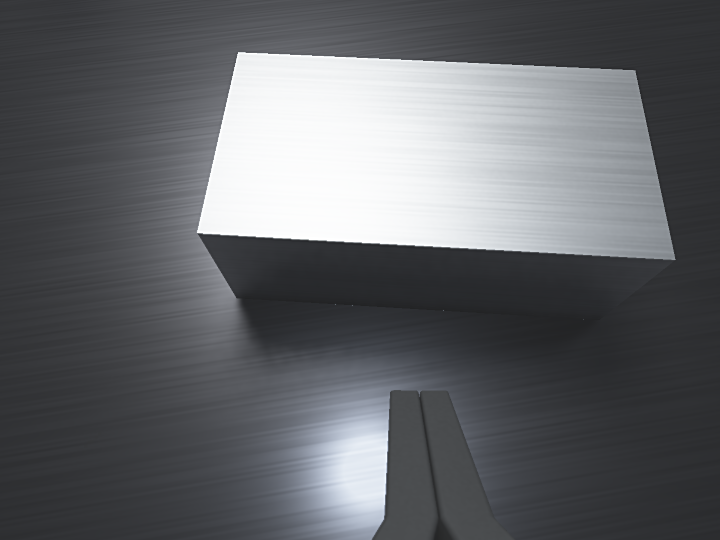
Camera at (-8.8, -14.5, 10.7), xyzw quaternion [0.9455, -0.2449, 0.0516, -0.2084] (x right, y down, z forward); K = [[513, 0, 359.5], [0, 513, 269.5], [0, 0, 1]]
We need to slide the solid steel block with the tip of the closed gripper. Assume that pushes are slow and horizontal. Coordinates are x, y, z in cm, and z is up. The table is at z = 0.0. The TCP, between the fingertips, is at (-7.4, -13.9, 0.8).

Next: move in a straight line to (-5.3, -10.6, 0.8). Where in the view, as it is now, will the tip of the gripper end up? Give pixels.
(417, 248)

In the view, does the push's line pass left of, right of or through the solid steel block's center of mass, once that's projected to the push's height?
Through it

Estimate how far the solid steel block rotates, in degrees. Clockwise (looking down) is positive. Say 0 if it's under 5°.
0

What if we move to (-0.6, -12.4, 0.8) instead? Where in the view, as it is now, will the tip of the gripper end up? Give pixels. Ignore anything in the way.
(642, 220)

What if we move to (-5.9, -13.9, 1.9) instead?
(495, 386)
